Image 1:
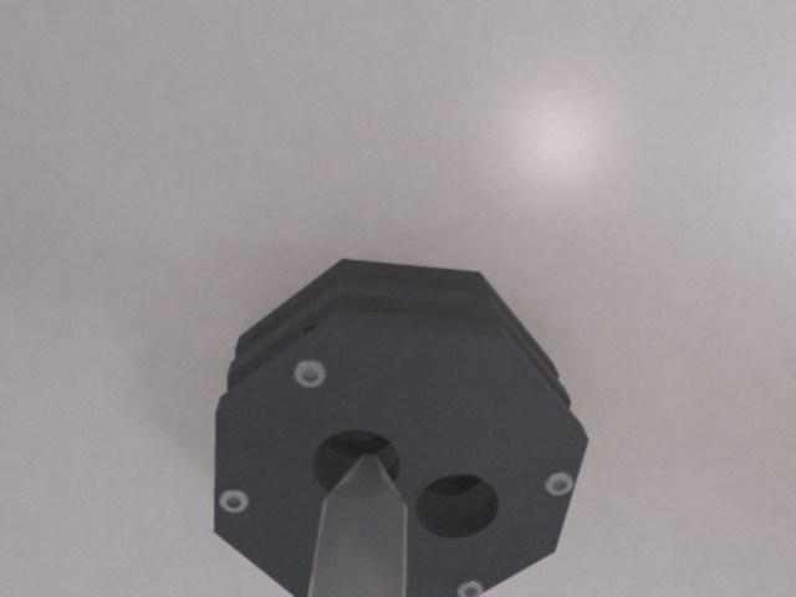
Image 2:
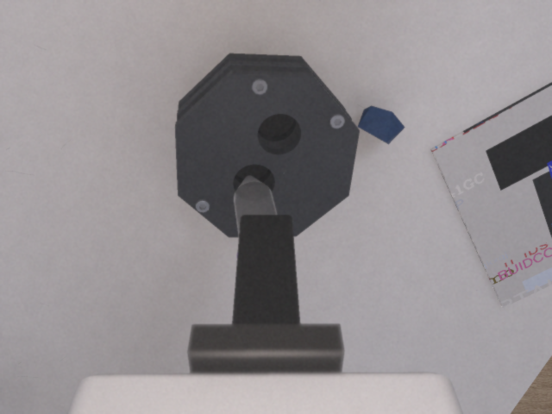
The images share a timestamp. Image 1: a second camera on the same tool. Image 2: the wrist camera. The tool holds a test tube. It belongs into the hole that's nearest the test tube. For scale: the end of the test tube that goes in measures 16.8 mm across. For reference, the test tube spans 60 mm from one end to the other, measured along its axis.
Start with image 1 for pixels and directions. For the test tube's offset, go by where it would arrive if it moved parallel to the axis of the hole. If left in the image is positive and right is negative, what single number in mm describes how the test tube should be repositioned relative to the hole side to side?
+2.9 mm

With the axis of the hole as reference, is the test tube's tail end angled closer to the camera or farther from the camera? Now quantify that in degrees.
2 deg farther

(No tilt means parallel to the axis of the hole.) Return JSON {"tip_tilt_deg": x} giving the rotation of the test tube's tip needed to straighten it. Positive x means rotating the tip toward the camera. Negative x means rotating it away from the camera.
{"tip_tilt_deg": -2}

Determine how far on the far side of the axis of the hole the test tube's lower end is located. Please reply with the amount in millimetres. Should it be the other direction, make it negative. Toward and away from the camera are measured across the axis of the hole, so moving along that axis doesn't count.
-2.1

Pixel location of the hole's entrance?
(356, 465)

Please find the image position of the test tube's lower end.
(369, 461)

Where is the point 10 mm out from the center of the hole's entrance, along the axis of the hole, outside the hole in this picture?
(356, 497)

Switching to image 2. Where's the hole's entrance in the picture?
(254, 183)

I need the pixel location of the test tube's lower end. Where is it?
(249, 179)

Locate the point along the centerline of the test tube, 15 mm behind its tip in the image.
(253, 198)

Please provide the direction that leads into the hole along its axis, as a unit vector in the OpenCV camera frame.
[-0.11, -0.52, 0.85]

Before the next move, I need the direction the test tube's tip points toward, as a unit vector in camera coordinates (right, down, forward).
[-0.15, -0.58, 0.80]

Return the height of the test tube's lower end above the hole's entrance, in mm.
1.2

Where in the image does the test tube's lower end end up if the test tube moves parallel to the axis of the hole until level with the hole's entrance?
(249, 178)

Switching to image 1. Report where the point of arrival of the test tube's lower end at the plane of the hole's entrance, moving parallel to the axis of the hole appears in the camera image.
(369, 457)

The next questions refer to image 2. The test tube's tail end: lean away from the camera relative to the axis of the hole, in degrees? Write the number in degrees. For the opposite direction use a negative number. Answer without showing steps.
4

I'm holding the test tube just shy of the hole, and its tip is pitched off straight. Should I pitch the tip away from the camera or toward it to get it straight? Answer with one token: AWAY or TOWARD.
AWAY

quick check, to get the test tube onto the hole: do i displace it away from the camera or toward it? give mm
away from the camera, 3.0 mm
